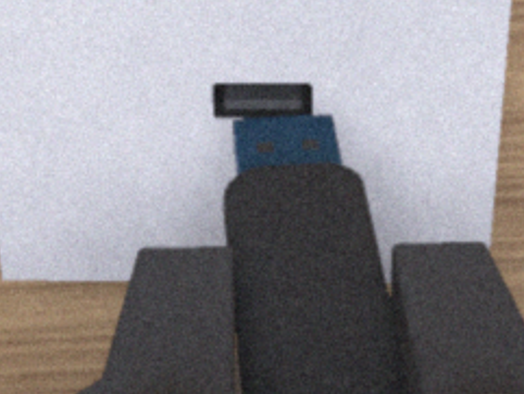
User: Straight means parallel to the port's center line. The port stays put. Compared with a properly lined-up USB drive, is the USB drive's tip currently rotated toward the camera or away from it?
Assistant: The tip is rotated 9.9° toward the camera.
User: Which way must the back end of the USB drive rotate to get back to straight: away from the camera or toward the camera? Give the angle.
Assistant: Toward the camera, 9.9°
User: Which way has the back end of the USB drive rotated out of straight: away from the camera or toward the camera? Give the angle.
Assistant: Away from the camera, 9.9°
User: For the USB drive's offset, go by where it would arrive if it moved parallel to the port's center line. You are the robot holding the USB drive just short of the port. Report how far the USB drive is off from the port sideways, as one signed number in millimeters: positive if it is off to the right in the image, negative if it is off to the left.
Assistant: +2.6 mm
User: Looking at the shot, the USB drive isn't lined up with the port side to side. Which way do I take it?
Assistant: Left
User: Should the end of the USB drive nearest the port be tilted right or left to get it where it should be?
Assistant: right
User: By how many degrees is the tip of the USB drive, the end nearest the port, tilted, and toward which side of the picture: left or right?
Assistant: 7.0° to the left
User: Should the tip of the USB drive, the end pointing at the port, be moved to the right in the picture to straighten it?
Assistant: Yes
